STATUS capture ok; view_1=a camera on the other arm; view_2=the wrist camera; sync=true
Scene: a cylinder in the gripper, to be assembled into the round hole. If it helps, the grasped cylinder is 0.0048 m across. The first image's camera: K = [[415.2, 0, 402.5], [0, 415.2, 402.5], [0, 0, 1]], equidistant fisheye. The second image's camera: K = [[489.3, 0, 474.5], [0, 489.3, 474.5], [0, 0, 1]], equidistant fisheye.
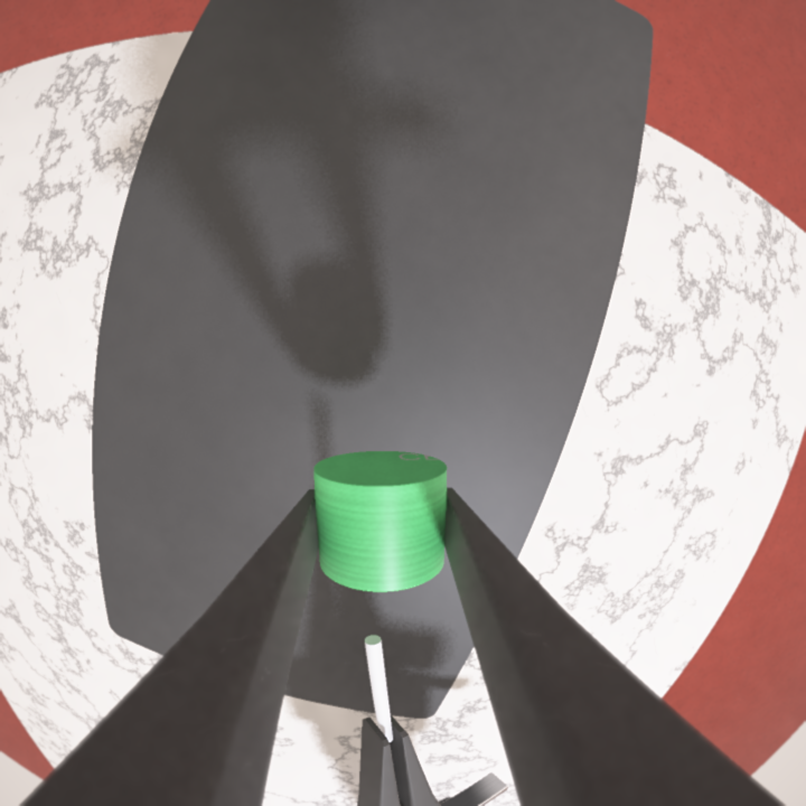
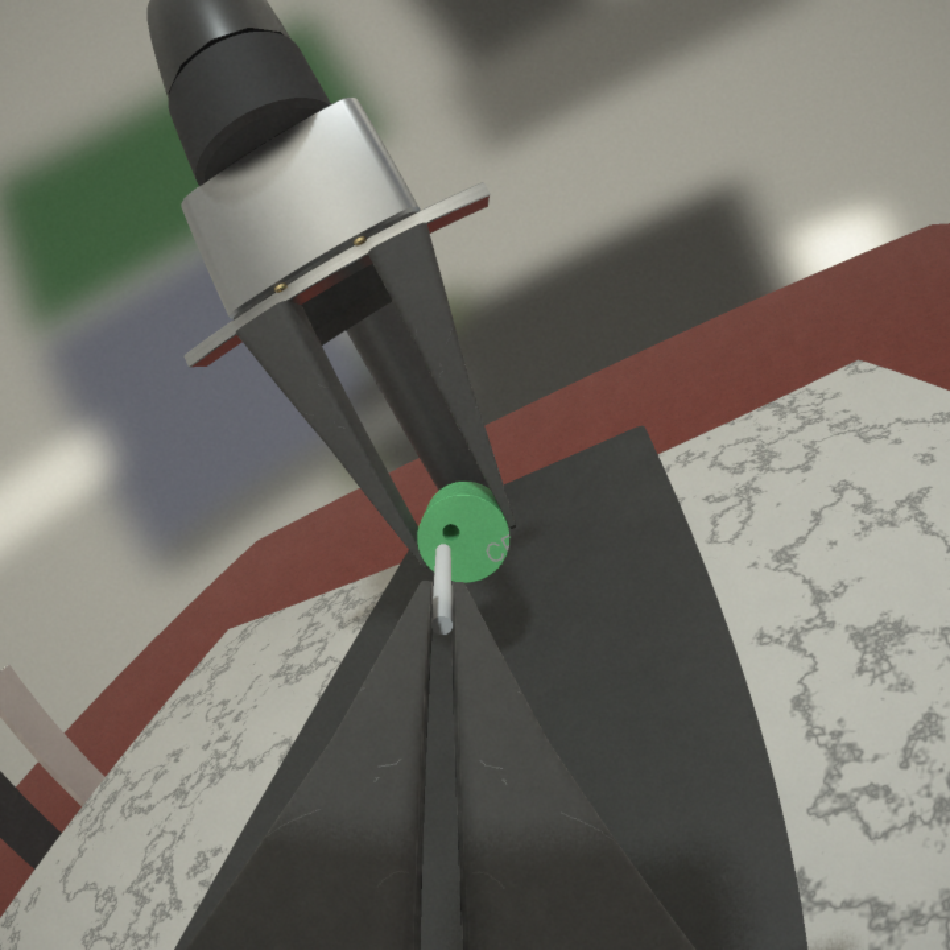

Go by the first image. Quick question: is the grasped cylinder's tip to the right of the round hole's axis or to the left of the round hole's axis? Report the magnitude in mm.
1 mm left
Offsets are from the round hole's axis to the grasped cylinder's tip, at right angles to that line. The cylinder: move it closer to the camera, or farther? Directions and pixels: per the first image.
Farther
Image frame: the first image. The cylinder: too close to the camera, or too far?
Too close
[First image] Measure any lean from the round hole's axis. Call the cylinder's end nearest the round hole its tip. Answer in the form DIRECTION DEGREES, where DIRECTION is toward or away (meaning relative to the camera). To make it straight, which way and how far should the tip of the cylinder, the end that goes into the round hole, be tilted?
away 2
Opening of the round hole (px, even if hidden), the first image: [371, 567]
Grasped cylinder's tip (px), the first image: [372, 640]
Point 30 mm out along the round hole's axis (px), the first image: [375, 649]
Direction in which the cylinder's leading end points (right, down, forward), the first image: [-0.05, -0.99, -0.15]
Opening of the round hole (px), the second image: [451, 532]
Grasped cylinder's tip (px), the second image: [443, 551]
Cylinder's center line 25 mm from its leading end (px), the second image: [442, 580]
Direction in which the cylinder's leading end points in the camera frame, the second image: [-0.05, -0.17, 0.98]
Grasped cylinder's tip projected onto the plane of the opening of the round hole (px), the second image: [448, 530]
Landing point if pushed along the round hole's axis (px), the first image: [369, 569]
